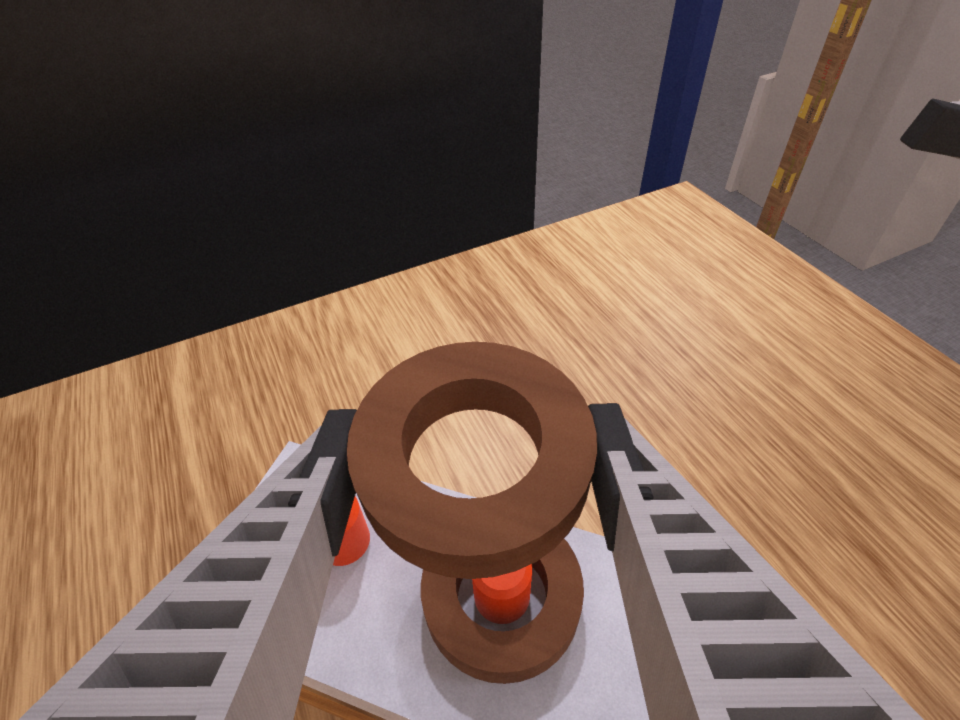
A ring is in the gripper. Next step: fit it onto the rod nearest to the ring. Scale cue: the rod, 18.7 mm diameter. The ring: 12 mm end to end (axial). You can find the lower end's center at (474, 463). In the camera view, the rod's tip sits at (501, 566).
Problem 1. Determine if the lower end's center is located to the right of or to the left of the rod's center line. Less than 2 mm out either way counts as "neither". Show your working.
Lower end at (474, 463), rod at (501, 566)
Gap along the axis ≈ 59.4 mm
Pushed straight on, it lands at (482, 571)
Its miss has a component of 19.7 px to the left
Scale that way ≈ 3.29 px/mm
Offset = 19.7 / 3.29 = 6.0 mm
=> left

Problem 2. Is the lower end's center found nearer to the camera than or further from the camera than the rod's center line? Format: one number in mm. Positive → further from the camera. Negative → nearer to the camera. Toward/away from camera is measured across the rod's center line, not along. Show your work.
Lower end at (474, 463), rod at (501, 566)
Gap along the axis ≈ 59.4 mm
Pushed straight on, it lands at (482, 571)
Its miss has a component of 4.4 px nearer to the camera
Scale that way ≈ 3.23 px/mm
Offset = 4.4 / 3.23 = 1.4 mm
=> -1.4

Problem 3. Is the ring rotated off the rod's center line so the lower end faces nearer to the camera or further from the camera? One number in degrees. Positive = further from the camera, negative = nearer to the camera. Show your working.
Lower end at (474, 463)
10 mm back along its center line: (472, 439)
If it were straight, that would be at (472, 437)
The difference has a component of 2.0 px nearer to the camera
At about 3.85 px/mm, that's 2.0 / 3.85 = 0.5 mm
Its rear end leans asin(0.5 / 10) = 3° that way, so its lower end points further from the camera
=> 3

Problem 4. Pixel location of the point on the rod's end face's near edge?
(502, 590)

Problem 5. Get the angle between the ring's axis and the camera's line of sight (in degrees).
30 deg

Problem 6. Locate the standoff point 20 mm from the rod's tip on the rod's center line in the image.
(501, 535)

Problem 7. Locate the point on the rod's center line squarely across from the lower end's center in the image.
(500, 456)

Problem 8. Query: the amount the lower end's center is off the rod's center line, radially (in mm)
6.1 mm
